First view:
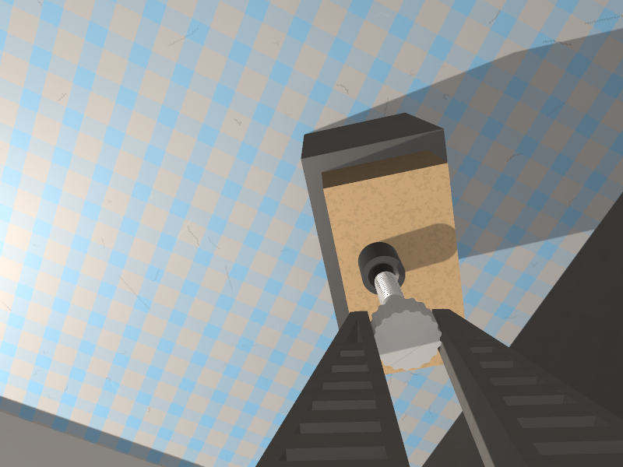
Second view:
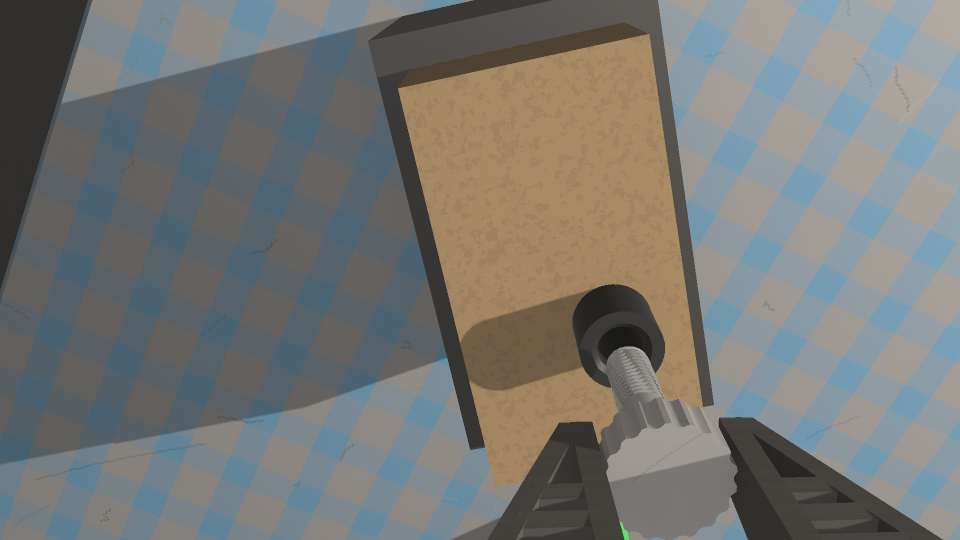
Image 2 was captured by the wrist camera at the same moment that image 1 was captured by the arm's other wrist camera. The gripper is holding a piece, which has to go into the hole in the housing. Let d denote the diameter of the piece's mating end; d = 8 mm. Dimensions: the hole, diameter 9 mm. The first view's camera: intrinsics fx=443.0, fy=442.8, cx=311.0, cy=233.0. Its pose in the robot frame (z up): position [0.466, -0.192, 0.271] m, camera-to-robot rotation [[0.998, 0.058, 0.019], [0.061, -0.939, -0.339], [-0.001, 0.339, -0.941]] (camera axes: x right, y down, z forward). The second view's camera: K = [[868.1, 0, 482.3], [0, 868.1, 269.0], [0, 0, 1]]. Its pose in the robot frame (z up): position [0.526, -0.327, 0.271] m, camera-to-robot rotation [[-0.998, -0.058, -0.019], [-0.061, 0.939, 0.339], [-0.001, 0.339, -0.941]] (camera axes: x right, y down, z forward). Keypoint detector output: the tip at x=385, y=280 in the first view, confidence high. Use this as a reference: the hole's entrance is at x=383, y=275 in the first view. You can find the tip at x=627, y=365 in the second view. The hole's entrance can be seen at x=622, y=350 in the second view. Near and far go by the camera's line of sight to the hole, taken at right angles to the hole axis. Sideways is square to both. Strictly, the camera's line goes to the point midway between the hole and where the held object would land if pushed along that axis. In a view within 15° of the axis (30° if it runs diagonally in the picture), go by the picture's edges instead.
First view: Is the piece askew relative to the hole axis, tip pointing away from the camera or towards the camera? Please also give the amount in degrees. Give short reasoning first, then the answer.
If it were straight, the piece would be seen about 27° from end-on
It's seen about 27° from end-on
Its back end leans 27 - 27 = 0°
So: 0°
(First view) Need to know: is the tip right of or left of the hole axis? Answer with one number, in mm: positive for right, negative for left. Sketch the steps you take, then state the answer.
Tip at x=385, y=280, hole at x=383, y=275
Gap along the axis ≈ 5.1 mm
Pushed straight in, it lands at x=383, y=274
Its miss has a component of 0.0 px left
Scale that way ≈ 2.77 px/mm
Offset = 0.0 / 2.77 = 0.0 mm
So: 0.0
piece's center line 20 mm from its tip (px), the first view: x=395, y=309
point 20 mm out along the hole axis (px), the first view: x=393, y=302
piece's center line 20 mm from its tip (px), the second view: x=647, y=420
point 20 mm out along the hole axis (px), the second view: x=640, y=403
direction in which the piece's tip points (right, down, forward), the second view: [0.00, -0.34, 0.94]
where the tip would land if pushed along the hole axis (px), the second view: x=623, y=353
